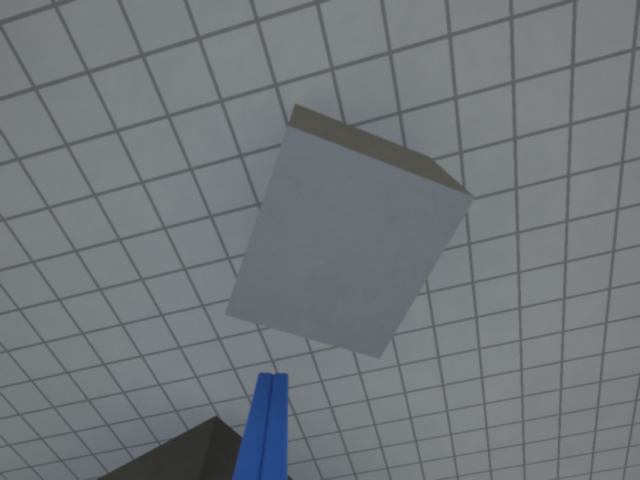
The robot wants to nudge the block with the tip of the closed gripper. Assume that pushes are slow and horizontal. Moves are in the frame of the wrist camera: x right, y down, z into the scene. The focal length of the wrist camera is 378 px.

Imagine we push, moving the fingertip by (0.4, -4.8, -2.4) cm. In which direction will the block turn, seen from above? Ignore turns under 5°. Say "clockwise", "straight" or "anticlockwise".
clockwise
